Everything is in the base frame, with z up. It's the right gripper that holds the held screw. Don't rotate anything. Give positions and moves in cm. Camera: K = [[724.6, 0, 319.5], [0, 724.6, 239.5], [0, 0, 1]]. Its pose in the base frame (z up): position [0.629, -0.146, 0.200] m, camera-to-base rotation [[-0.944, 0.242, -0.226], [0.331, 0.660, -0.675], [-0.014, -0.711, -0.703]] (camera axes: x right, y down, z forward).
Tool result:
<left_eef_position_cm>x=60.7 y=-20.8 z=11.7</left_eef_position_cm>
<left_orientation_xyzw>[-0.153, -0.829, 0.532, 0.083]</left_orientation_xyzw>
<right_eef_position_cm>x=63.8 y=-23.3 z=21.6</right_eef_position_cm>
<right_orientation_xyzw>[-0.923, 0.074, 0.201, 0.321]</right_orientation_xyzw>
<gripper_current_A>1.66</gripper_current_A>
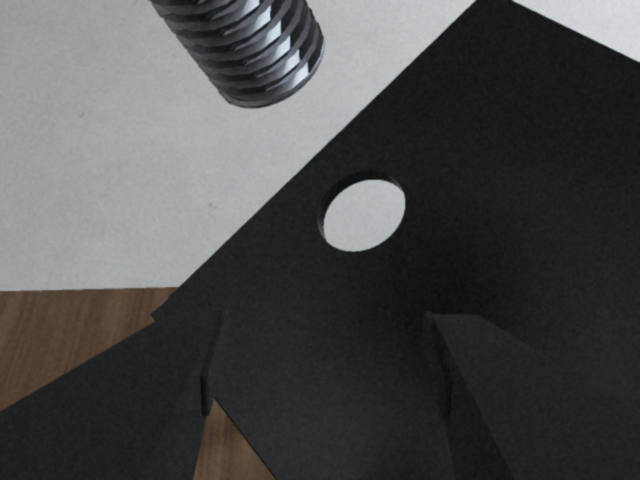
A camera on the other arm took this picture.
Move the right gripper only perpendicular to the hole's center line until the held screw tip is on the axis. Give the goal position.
x=63.9 y=-23.6 z=21.6
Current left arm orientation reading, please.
[-0.153, -0.829, 0.532, 0.083]
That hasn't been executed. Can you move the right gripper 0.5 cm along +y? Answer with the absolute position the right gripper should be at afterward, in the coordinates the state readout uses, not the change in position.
x=63.8 y=-22.8 z=21.6
